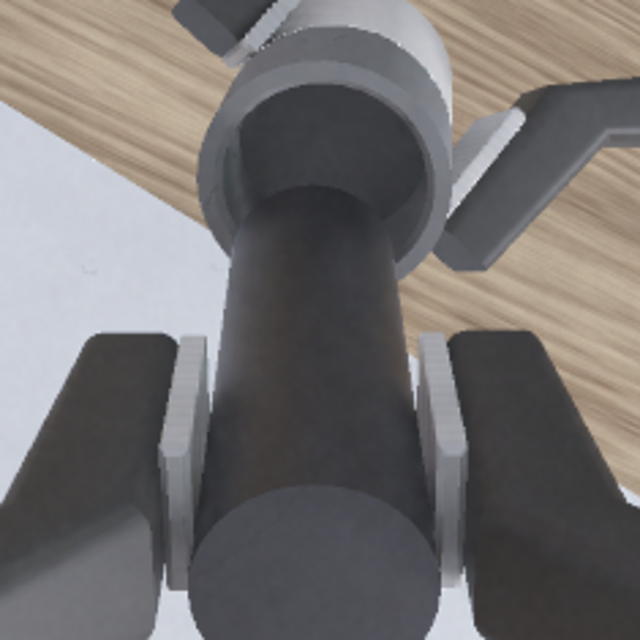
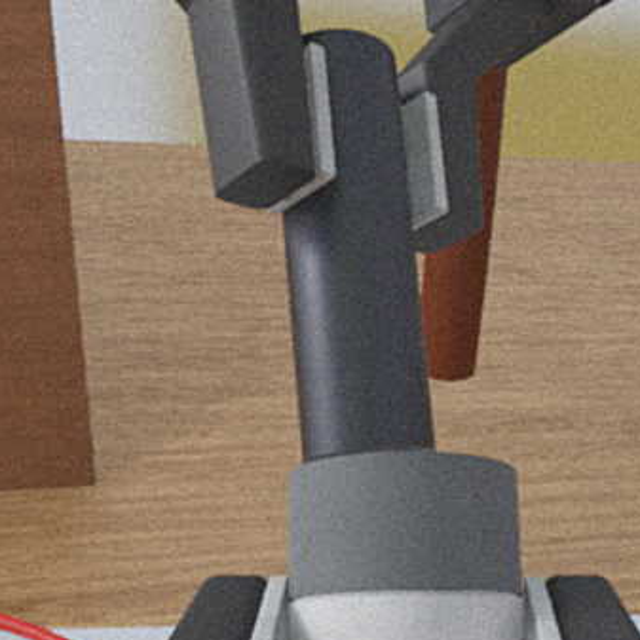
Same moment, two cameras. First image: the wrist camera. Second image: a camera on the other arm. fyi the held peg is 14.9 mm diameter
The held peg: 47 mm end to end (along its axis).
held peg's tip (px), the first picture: [312, 260]
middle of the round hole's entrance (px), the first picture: [323, 185]
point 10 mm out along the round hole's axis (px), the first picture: [312, 228]
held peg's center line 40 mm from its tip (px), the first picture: [314, 525]
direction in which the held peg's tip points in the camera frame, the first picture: [-0.01, -0.37, 0.93]
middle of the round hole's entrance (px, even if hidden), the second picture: [403, 477]
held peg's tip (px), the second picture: [369, 458]
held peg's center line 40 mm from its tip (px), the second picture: [338, 120]
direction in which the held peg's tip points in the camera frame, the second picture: [0.10, 0.99, -0.13]
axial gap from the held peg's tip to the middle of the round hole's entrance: 3.2 mm
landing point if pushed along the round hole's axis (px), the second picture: [370, 487]
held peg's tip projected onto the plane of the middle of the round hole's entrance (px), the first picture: [315, 246]

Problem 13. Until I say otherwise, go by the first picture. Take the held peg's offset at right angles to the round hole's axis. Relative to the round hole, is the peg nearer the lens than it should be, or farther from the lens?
Farther

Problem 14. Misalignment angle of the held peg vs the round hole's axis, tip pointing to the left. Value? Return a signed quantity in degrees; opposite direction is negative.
6

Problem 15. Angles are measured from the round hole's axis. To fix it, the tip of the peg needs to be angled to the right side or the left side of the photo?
It needs to be angled to the right side.
